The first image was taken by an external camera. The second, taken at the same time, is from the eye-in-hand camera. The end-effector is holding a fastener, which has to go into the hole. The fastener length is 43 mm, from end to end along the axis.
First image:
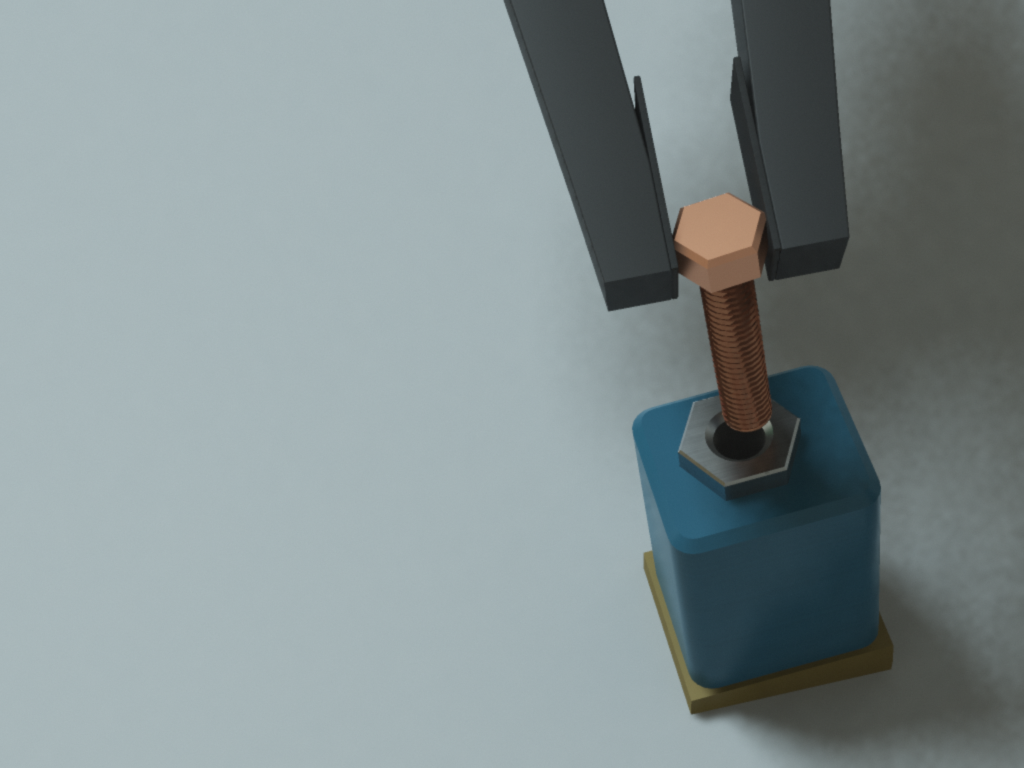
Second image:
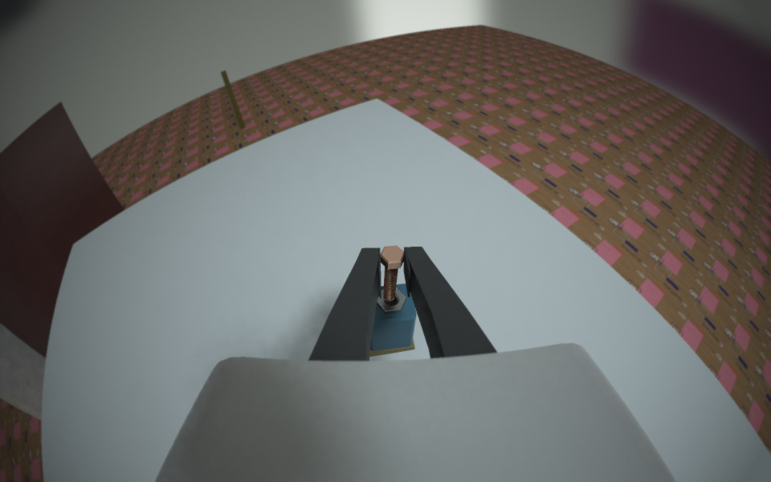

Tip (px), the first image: [747, 412]
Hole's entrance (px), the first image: [739, 433]
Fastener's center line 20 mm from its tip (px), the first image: [734, 332]
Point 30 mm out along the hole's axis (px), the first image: [728, 312]
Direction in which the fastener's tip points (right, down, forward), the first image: [0.20, 0.61, 0.77]
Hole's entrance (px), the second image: [391, 299]
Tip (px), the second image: [388, 296]
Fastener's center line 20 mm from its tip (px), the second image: [390, 278]
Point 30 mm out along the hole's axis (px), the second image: [391, 271]
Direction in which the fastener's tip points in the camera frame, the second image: [-0.04, 0.68, 0.73]
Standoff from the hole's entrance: 4.3 mm
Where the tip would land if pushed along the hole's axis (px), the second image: [388, 299]
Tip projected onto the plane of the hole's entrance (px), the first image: [748, 429]
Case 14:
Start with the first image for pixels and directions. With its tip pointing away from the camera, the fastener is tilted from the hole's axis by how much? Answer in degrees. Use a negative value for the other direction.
0
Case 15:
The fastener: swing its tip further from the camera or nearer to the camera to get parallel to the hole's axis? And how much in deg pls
0 deg
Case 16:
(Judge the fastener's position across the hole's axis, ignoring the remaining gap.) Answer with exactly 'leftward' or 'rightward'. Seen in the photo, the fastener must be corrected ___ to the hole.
leftward
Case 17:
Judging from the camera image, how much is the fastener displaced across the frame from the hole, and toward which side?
1.6 mm toward the right
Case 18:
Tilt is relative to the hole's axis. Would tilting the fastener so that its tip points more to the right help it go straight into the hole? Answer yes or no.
no
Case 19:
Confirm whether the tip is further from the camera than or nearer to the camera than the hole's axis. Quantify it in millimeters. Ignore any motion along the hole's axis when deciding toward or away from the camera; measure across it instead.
0.8 mm further
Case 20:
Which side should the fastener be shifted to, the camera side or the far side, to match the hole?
The camera side, 0.8 mm.
